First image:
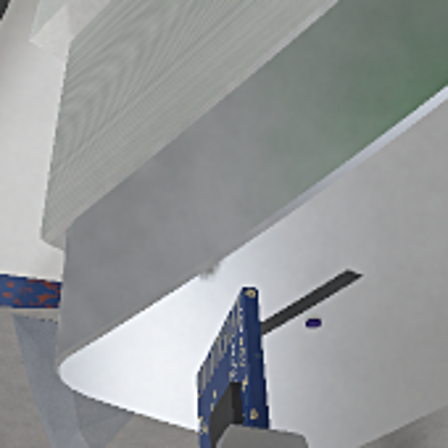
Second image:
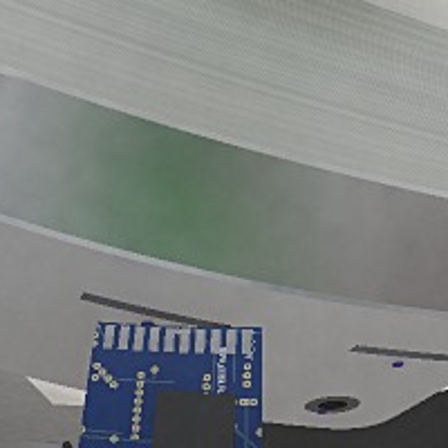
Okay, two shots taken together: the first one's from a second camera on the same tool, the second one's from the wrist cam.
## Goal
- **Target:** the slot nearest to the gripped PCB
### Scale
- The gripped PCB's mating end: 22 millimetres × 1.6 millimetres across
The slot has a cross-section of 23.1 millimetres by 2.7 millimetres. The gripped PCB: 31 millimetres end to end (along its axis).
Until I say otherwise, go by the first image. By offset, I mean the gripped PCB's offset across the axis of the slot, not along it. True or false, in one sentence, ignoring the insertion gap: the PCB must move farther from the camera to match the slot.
True, it must move farther from the camera.
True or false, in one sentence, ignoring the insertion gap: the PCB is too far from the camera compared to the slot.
False, it is not too far from the camera.
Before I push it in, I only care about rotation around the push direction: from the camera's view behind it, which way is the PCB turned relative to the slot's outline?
Counterclockwise
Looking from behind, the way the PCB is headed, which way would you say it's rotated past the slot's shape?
Counterclockwise.
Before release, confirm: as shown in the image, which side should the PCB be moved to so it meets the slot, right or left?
Right
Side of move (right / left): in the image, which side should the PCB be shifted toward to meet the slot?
Right
